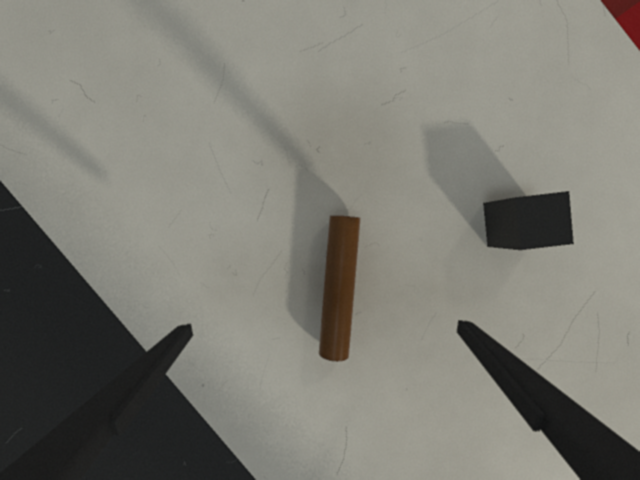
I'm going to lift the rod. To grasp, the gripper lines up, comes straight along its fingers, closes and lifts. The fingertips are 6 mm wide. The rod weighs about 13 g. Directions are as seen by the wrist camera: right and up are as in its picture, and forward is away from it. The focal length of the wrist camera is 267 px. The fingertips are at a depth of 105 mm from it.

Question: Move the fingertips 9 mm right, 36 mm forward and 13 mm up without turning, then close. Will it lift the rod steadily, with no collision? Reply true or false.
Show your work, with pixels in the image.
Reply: Open fingertips: (241, 281) and (437, 278)
Their height above the table: 6 mm
Way in: clear.
The fingers overlap it by 11 mm from their tips.
Width at the pads: 16 mm
Once gripped, the pads press on it about 5° from head-on.
Weight: about 13 g
Center of mass: (339, 286)
The pads can hold that.
Answer: true

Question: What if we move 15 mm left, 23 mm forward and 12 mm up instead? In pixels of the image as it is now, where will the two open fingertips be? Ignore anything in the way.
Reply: (183, 289) and (400, 285)

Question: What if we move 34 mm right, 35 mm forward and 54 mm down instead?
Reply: (288, 410) and (487, 408)

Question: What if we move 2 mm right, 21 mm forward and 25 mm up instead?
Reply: (218, 261) and (438, 258)
